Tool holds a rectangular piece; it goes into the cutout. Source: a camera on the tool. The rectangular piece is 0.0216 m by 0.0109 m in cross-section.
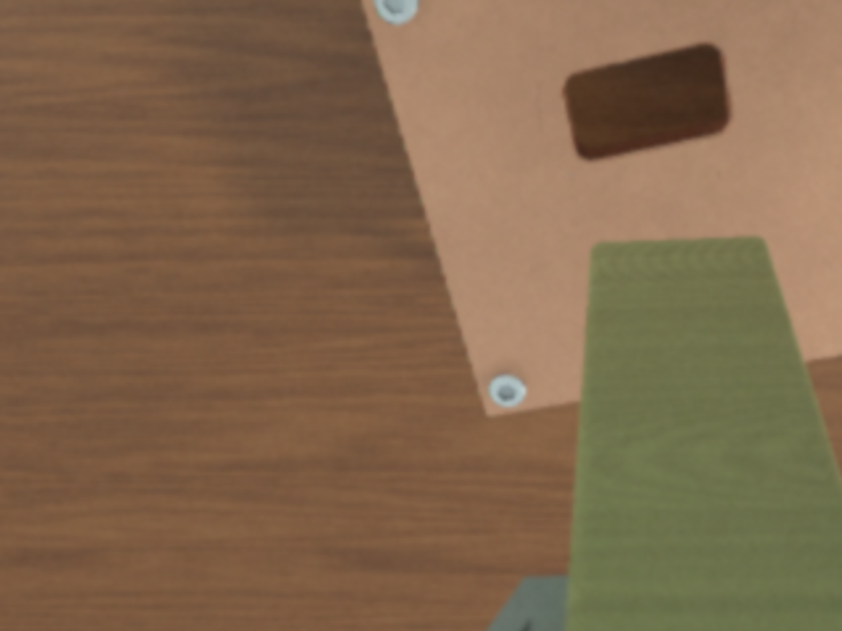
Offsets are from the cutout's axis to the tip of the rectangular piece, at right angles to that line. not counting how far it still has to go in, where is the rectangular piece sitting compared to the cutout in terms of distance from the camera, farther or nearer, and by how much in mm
farther, 12 mm
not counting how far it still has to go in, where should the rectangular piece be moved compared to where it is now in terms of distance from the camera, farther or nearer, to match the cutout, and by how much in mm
nearer, 12 mm
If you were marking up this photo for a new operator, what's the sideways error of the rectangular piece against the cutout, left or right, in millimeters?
Right, 2 mm
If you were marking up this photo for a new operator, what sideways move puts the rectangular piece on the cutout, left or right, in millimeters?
Left, 2 mm
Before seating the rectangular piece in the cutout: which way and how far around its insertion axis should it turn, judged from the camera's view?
counterclockwise 10°
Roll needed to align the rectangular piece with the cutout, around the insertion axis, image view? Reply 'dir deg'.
ccw 10
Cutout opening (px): (646,104)
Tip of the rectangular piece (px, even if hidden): (677,277)
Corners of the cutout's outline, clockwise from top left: (558,78), (720,40), (733,131), (577,164)
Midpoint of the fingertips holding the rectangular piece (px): (715,606)
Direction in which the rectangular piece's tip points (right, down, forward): [0.07, -0.52, 0.85]
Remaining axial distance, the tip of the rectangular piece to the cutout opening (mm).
Unclear when looking along the axis: roughly 34 to 52 mm. A side view would settle it.
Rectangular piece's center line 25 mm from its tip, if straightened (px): (688,370)
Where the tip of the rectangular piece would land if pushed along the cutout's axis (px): (666,178)
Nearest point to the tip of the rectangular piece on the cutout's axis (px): (653,189)
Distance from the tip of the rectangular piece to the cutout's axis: 12 mm
